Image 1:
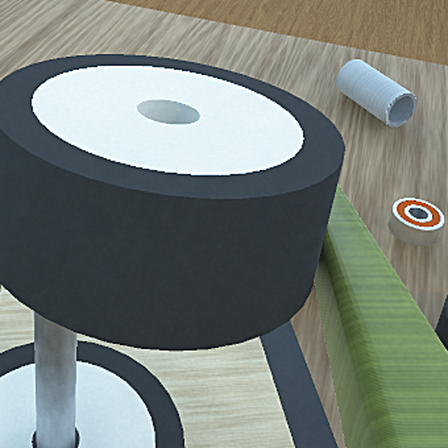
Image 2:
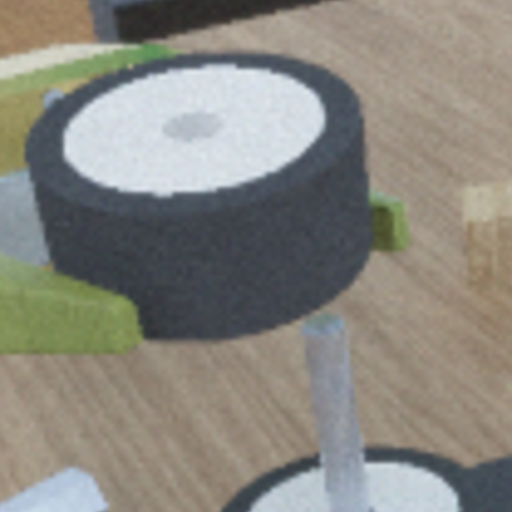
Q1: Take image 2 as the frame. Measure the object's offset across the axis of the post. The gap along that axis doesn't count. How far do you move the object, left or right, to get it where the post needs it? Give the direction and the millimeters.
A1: 14.9 mm right
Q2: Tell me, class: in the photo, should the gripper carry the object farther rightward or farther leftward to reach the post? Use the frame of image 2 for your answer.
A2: It should carry it farther rightward.
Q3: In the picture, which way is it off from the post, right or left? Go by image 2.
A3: left
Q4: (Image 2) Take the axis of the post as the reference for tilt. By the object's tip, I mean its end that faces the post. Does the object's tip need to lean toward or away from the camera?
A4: It needs to lean toward the camera.
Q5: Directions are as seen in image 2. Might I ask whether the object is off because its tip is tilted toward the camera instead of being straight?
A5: No
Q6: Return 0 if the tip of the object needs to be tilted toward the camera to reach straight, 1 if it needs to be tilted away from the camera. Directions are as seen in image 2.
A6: 0
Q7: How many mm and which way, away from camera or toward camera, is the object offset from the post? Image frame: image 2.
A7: 3.8 mm toward the camera.
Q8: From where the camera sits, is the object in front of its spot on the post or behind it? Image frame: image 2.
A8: in front
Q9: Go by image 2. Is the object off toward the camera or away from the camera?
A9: toward the camera
